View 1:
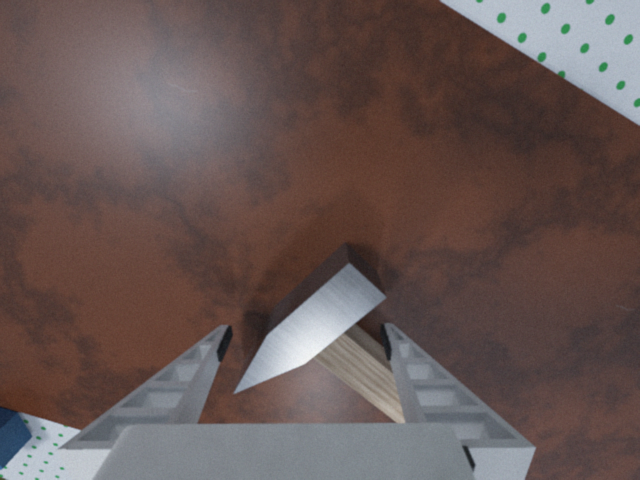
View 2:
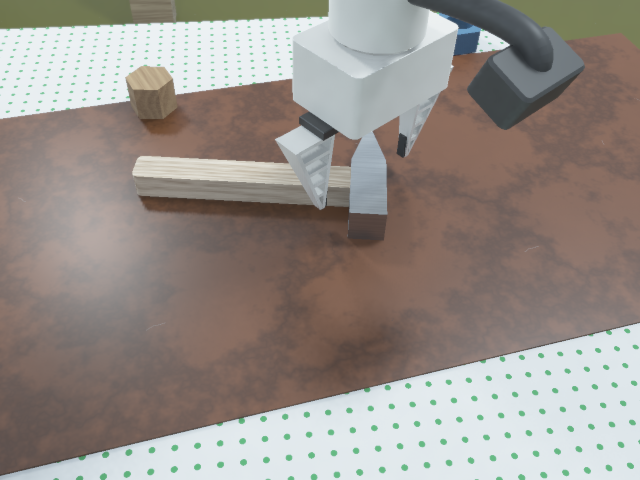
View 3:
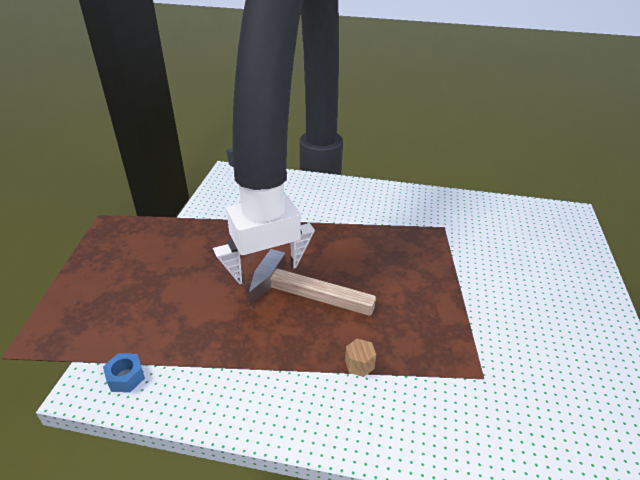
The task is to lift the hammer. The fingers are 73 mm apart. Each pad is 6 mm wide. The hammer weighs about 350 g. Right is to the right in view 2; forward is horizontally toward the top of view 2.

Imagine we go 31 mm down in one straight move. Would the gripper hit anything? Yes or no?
Yes
